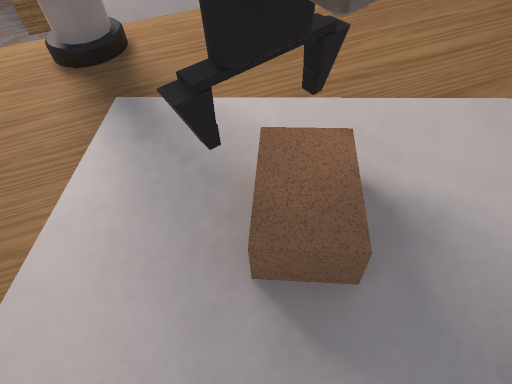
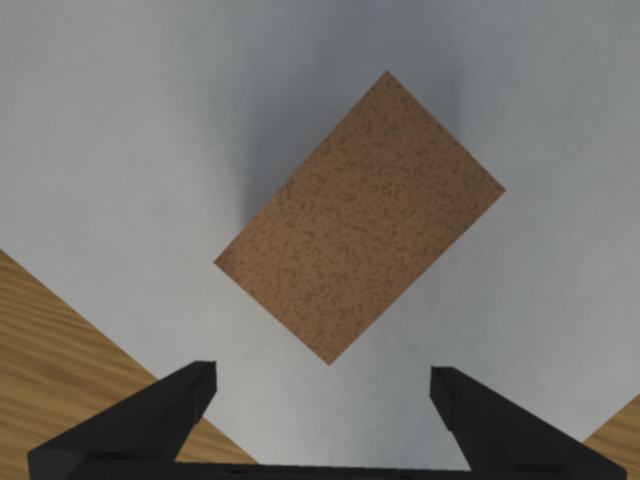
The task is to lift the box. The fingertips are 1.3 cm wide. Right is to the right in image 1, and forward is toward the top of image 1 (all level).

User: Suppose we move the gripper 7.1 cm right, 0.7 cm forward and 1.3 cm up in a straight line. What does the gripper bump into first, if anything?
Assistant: Nothing
